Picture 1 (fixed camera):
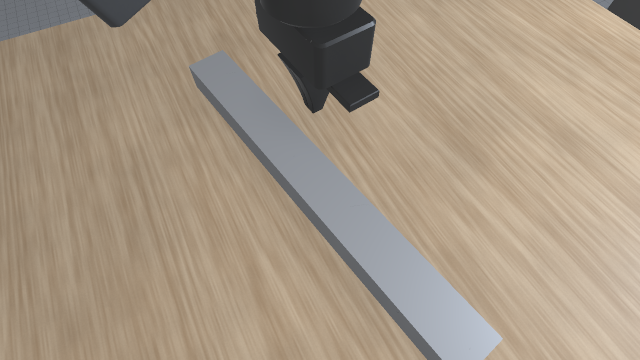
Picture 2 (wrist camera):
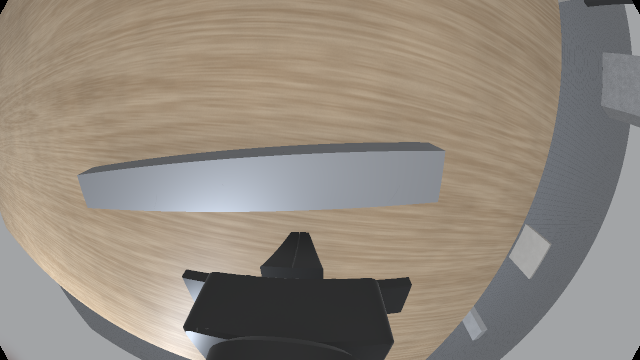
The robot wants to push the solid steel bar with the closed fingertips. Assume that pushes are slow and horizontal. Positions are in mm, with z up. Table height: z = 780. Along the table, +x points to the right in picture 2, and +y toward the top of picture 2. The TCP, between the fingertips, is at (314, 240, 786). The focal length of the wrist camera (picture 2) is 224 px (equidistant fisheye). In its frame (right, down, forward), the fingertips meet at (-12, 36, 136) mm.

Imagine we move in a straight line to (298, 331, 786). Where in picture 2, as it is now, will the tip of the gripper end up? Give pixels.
(265, 82)

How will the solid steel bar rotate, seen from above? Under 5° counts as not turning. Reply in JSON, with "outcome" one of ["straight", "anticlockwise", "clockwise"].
{"outcome": "anticlockwise"}
